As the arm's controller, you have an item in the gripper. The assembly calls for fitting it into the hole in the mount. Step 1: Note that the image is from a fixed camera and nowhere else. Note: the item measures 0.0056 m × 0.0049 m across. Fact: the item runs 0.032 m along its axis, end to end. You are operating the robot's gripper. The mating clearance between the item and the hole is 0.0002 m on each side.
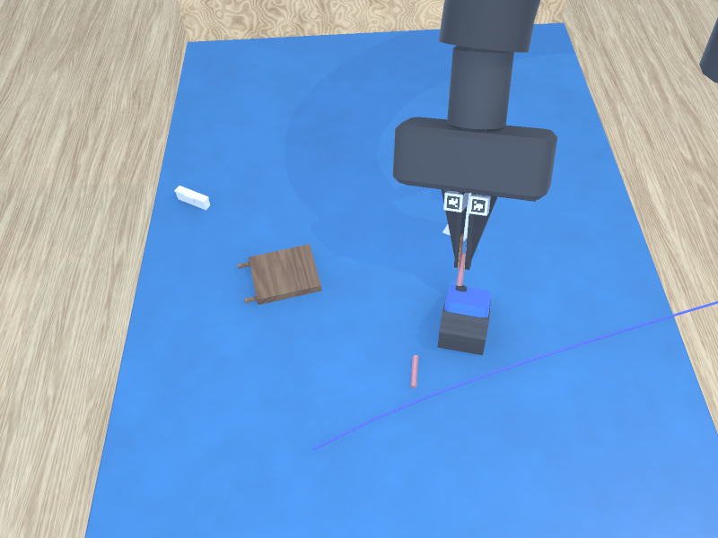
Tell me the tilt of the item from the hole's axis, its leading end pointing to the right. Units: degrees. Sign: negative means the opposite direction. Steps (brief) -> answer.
Leading end at x=459, y=285
30 mm back along its center line: x=463, y=255
If it were straight, that would be at x=463, y=255
The difference has a component of 0.0 px to the right
At about 1.06 px/mm, that's 0.0 / 1.06 = 0.0 mm
Its rear end leans asin(0.0 / 30) = 0° that way
Answer: 0
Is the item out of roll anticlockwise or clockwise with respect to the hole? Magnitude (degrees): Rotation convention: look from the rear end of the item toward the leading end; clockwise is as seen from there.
Hard to tell from this view: somewhere between 46 degrees clockwise and 33 degrees anticlockwise. A closer look or another angle would help.
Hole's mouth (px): x=461, y=286
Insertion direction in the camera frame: [-0.11, 0.96, 0.25]
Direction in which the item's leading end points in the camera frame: [-0.11, 0.96, 0.25]
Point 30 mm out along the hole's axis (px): x=466, y=256
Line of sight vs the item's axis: 75 degrees
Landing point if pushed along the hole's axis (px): x=459, y=285
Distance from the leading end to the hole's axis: 2.6 mm
